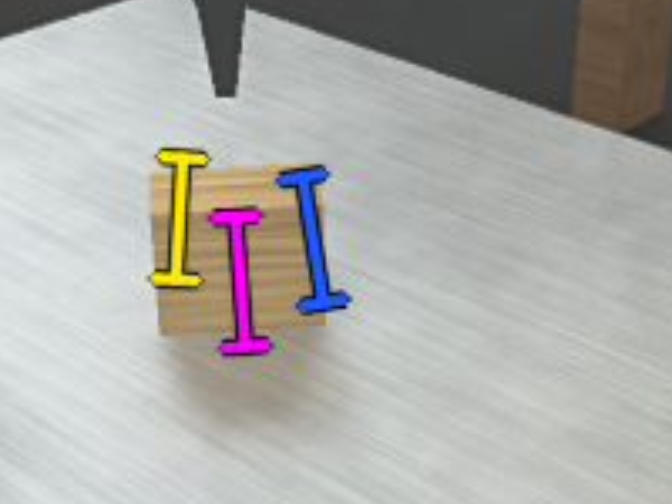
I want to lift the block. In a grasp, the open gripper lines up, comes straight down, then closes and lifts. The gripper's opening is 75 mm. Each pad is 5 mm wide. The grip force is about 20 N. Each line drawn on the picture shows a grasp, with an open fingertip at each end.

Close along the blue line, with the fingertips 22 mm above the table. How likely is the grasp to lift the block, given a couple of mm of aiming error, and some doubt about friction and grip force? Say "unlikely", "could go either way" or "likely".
likely
